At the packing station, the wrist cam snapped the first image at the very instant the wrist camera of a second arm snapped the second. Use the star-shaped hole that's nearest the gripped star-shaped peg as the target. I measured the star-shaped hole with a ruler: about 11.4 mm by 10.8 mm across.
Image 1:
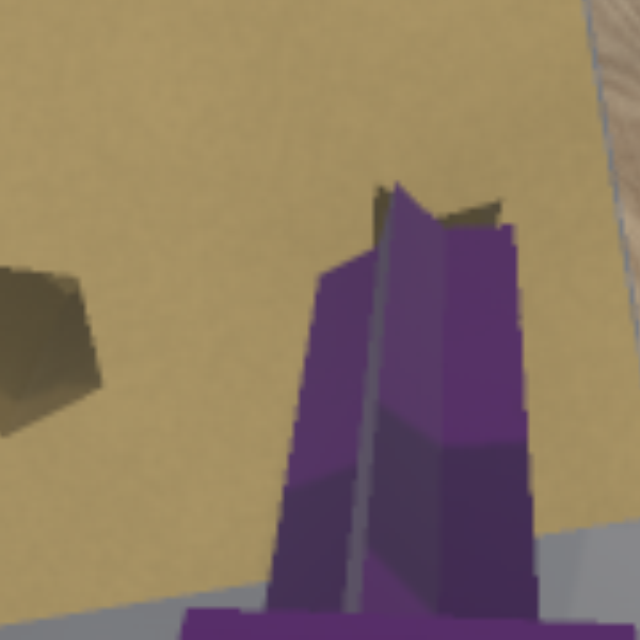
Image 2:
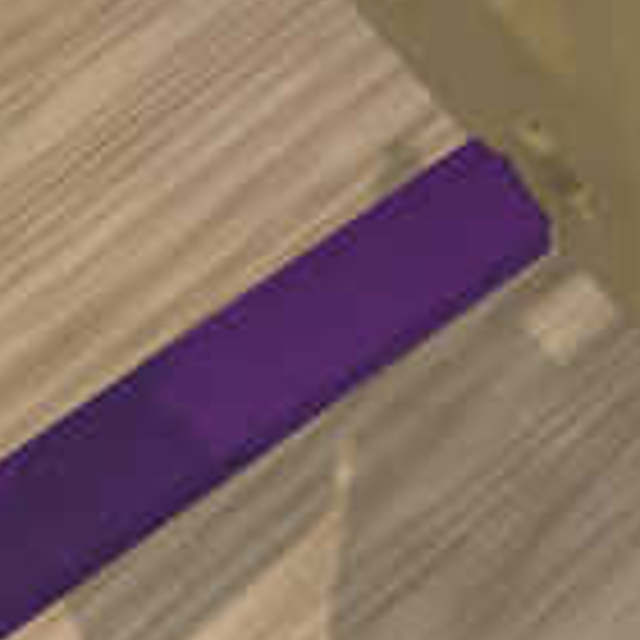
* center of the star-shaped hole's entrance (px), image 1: (427, 275)
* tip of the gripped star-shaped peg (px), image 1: (425, 278)
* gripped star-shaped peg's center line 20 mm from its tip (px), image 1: (419, 421)
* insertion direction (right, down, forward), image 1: [-0.04, -0.33, 0.94]
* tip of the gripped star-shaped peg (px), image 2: (519, 189)
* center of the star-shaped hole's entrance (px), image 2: (556, 169)
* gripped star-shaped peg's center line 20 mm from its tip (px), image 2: (302, 341)
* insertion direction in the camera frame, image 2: [0.78, -0.56, 0.27]
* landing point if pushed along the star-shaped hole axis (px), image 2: (556, 164)
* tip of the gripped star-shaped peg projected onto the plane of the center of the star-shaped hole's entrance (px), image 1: (425, 259)
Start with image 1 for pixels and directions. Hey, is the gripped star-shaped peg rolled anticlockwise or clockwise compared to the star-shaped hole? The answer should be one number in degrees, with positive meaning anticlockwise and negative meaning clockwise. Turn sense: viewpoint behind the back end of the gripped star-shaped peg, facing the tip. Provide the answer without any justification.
-12.4
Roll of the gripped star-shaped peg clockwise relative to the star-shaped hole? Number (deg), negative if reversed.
12.4
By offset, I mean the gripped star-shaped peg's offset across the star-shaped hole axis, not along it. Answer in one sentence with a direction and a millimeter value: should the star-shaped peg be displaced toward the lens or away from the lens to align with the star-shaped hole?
It should be displaced 0.9 mm away from the lens.
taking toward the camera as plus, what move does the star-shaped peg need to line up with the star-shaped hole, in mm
-0.9 mm
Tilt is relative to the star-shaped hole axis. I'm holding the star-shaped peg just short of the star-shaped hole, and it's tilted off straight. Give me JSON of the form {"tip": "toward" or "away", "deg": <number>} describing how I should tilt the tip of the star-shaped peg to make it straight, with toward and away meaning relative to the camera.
{"tip": "away", "deg": 2.3}
